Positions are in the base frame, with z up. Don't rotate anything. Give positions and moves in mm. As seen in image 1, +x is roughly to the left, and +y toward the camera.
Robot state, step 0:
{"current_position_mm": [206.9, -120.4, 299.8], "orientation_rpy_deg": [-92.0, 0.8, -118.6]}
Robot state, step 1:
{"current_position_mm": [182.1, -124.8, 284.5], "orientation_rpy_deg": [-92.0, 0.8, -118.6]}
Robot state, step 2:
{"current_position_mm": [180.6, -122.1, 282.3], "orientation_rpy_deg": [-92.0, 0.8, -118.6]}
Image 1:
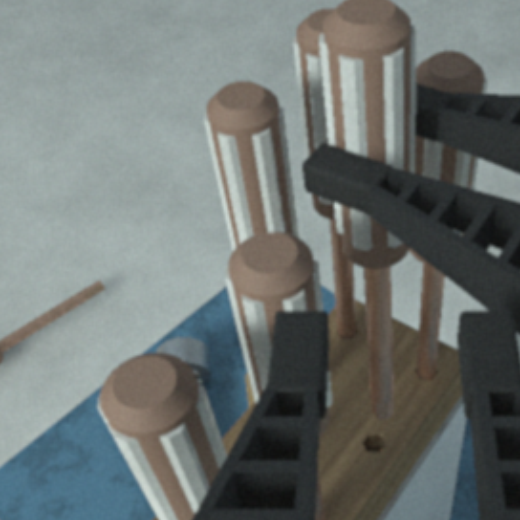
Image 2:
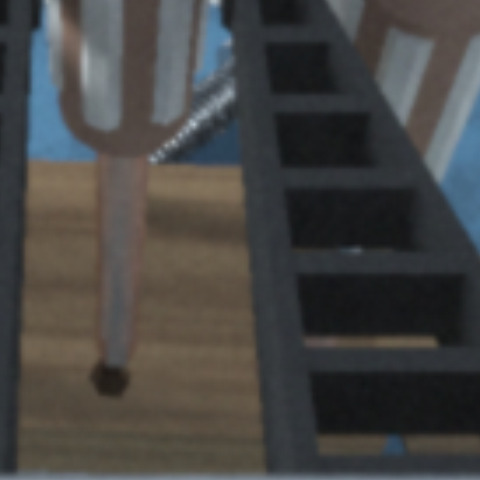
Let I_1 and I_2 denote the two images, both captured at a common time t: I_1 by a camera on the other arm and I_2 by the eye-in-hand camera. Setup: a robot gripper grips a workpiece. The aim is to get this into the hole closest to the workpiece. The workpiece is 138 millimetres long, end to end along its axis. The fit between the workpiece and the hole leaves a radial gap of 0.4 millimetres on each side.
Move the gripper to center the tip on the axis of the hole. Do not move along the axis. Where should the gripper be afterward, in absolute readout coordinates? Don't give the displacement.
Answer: [183.7, -122.5, 282.3]
